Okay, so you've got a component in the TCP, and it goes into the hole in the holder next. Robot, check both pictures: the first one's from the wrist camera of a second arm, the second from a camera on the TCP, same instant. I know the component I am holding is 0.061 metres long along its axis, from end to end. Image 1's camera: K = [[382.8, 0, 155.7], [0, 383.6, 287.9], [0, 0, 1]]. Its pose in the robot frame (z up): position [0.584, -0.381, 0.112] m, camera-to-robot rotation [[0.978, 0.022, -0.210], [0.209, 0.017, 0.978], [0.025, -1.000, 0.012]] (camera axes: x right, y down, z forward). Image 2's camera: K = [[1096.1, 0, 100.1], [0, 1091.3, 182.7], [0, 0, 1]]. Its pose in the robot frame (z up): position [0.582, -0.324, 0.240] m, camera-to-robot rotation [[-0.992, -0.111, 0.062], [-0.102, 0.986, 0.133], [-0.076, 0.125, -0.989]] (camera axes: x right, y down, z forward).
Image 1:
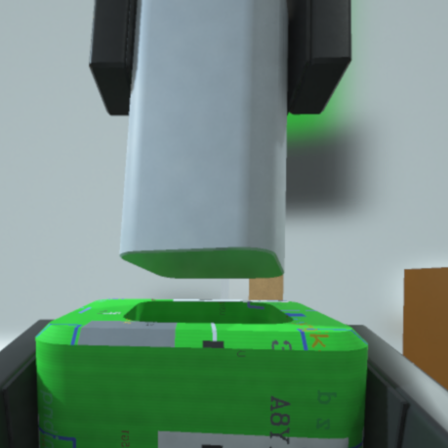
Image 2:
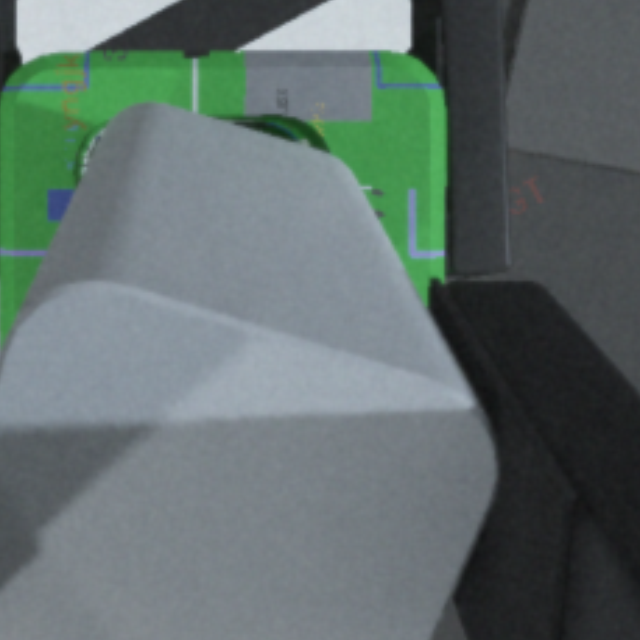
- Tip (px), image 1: (205, 267)
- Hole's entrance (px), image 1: (205, 310)
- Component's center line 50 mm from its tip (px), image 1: (215, 46)
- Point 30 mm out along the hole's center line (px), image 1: (206, 162)
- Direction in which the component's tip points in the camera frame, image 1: [-0.06, 0.99, -0.13]
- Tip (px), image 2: (204, 249)
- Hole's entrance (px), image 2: (202, 243)
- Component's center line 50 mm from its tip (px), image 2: (201, 467)
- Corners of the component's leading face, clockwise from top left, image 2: (115, 87), (375, 166), (287, 402), (44, 327)
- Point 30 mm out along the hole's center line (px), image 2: (212, 269)
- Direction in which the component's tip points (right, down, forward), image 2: [0.09, -0.24, 0.97]
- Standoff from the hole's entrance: 9 mm
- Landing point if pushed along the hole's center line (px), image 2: (201, 243)
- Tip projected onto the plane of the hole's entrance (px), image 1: (205, 310)
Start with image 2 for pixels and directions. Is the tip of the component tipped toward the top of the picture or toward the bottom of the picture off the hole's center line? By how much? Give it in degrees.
Up, 13 degrees
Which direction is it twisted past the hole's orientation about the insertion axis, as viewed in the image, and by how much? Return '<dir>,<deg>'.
clockwise,17
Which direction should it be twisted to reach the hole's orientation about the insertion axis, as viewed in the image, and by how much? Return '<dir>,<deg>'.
counterclockwise,17
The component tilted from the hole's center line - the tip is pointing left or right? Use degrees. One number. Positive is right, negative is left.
+2
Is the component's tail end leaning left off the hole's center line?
Yes
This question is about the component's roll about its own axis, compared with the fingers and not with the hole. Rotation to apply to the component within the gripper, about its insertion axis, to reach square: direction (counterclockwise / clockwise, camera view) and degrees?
counterclockwise, 17°
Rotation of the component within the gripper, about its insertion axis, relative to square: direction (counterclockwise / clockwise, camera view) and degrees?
clockwise, 17°
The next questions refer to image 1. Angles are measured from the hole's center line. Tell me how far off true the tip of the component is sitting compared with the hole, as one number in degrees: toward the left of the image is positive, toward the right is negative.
2°
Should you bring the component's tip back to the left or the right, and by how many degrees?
The right, 2°
